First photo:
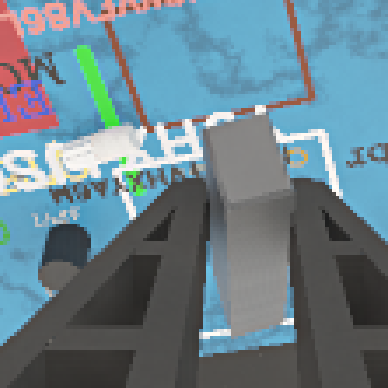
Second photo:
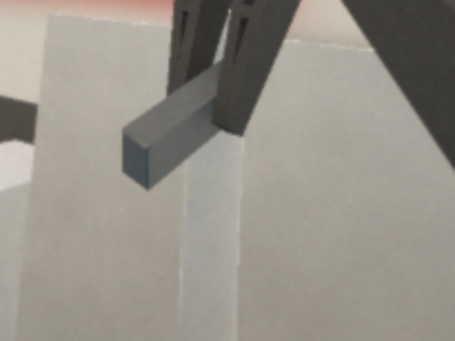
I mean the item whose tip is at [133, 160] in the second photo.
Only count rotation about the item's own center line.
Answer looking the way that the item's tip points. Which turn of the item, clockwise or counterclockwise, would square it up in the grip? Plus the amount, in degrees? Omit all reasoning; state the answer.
clockwise, 16°
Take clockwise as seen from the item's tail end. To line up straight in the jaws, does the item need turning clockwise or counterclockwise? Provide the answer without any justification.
clockwise
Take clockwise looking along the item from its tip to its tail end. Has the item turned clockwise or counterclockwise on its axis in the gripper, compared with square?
clockwise
